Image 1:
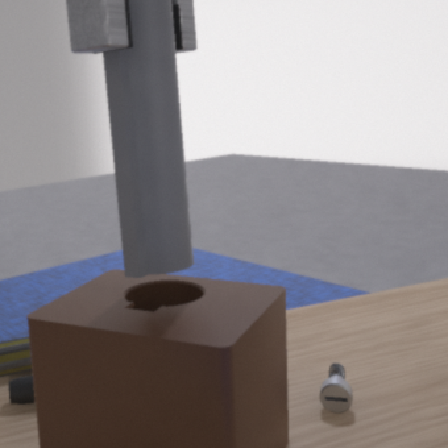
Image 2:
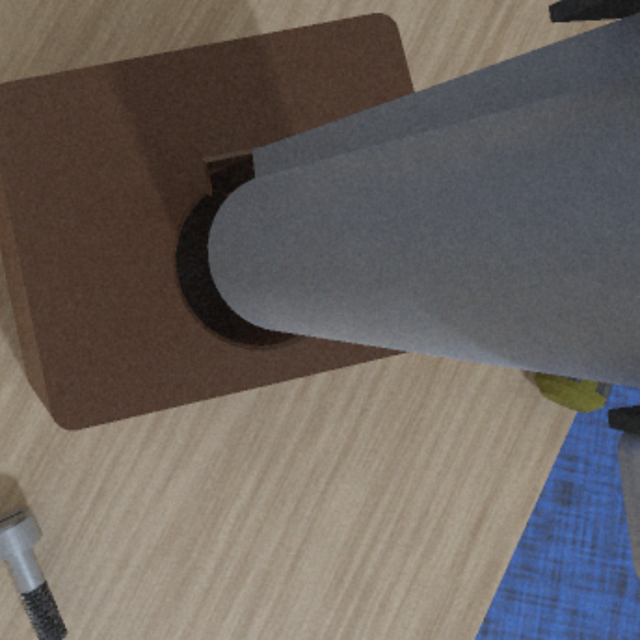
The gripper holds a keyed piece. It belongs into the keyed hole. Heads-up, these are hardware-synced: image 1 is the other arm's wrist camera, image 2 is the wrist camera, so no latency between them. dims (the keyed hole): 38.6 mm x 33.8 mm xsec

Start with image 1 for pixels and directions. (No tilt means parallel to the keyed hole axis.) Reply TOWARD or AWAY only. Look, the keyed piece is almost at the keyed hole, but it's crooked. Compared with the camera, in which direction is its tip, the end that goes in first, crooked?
TOWARD

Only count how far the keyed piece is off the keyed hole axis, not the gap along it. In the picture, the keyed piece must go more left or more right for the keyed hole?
More right

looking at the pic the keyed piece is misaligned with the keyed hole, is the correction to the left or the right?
to the right

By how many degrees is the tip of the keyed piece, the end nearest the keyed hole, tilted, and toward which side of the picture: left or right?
2.1° to the right

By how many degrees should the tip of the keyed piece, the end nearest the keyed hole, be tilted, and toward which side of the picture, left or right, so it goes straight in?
2.1° to the left

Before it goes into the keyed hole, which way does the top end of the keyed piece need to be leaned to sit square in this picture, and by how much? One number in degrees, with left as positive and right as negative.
-2.1°
